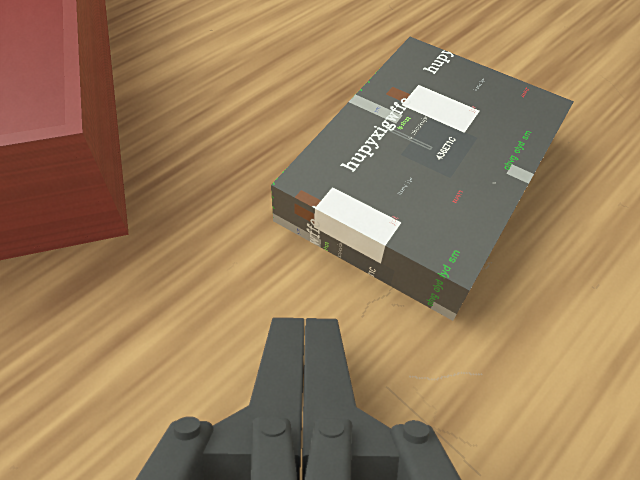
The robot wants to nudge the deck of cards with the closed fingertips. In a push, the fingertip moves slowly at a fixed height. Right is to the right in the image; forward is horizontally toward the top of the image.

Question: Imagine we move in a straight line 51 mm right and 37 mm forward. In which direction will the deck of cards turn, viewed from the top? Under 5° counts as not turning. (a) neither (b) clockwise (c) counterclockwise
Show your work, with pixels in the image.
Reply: The push goes from (304, 338) to (470, 230).
In the image, it goes mostly right.
The center of mass is at (428, 159).
The push's line passes below the center of mass.
Pushing right, below the center of mass, turns it counterclockwise.
Answer: c

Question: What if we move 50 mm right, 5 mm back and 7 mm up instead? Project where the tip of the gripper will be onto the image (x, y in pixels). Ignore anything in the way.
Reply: (500, 347)
